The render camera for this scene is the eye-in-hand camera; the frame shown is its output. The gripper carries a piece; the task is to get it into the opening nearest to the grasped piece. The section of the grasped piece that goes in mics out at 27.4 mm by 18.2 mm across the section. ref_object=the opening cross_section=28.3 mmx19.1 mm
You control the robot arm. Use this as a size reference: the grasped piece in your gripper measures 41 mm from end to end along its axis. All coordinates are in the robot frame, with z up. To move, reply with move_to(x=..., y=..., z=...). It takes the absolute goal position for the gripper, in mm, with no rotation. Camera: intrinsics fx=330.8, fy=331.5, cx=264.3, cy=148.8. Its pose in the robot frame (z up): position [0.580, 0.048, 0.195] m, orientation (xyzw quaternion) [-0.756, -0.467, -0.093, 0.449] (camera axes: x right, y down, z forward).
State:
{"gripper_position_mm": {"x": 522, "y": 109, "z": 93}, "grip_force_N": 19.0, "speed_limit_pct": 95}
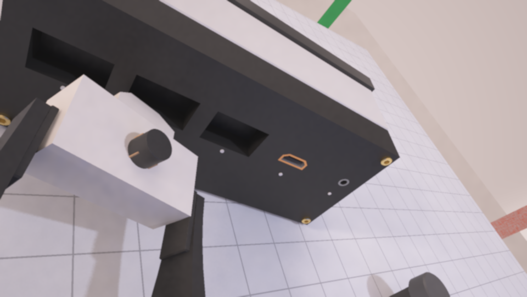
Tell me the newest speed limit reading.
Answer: 95%

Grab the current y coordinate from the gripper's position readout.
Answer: 109 mm
